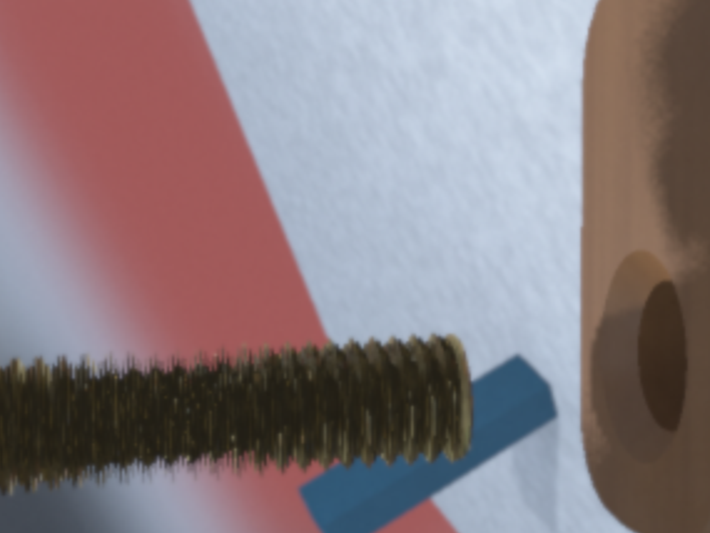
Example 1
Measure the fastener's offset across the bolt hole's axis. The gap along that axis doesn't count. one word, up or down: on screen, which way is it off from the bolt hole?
down
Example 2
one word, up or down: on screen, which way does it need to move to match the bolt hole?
up
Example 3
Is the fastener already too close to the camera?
No
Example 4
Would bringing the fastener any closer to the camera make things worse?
No
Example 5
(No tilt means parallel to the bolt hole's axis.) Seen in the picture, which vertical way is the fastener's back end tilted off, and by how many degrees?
Down, 2°
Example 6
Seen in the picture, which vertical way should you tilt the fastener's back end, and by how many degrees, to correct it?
Up, 2°
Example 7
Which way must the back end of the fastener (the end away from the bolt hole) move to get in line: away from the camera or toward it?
Toward it
